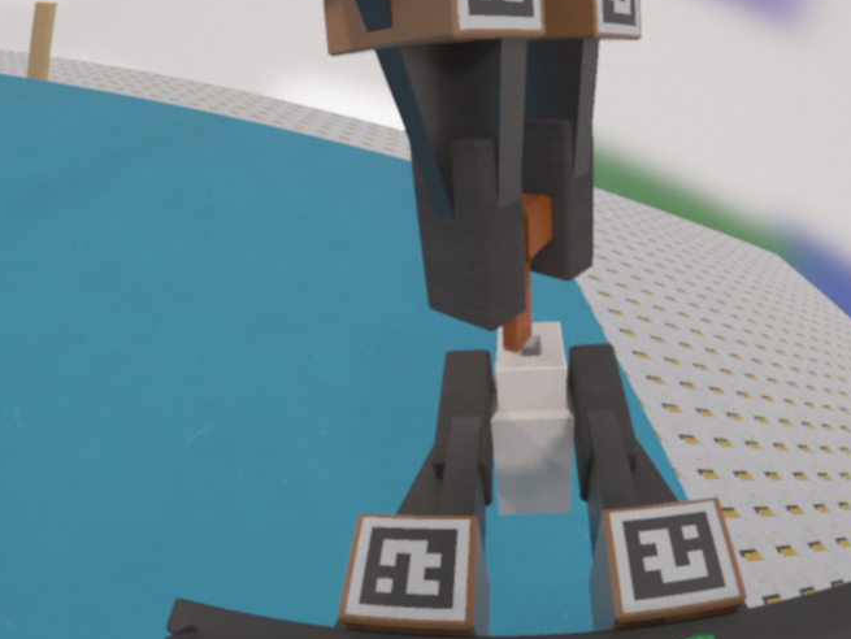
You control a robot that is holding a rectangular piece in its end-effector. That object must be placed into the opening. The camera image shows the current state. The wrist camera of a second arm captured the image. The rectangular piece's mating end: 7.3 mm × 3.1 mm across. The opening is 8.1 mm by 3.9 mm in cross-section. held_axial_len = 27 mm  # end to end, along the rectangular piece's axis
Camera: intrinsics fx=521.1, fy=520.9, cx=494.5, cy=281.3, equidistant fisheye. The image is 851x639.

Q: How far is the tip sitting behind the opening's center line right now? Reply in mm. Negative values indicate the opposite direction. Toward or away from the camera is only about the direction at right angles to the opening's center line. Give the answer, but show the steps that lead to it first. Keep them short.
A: Tip at (518, 341), opening at (530, 343)
Gap along the axis ≈ 1.8 mm
Pushed straight in, it lands at (518, 349)
Its miss has a component of 5.8 px toward the viewer
Scale that way ≈ 2.8 px/mm
Offset = 5.8 / 2.8 = 2.1 mm
=> -2.1
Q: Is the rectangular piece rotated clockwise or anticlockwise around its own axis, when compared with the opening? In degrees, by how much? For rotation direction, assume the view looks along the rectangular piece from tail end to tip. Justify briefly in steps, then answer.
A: Across its tip, its midline runs from (510, 340) to (525, 343)
Matched to the opening, that would run from (509, 342) to (526, 341)
So it's rolled about 24° clockwise
=> Clockwise, 24°
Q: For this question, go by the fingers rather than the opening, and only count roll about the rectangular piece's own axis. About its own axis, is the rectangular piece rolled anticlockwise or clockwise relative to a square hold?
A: Anticlockwise
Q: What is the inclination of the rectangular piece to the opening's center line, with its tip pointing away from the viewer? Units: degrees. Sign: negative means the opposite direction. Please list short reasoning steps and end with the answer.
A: Tip at (518, 341)
10 mm back along its center line: (515, 294)
If it were straight, that would be at (515, 293)
The difference has a component of 0.1 px toward the viewer
At about 2.5 px/mm, that's 0.1 / 2.5 = 0.0 mm
Its tail end leans asin(0.0 / 10) = 0° that way
=> 0
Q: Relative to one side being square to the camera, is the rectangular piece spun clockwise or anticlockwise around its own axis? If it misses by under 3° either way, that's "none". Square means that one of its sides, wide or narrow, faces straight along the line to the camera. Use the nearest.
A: Clockwise
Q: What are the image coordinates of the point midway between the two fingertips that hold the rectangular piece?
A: (516, 285)
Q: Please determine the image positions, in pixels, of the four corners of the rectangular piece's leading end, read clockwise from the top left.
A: (518, 331), (533, 333), (517, 353), (502, 350)
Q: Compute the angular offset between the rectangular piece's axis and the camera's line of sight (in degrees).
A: 58°
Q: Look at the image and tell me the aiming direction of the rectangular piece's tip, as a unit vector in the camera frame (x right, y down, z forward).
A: [0.06, 0.90, 0.43]
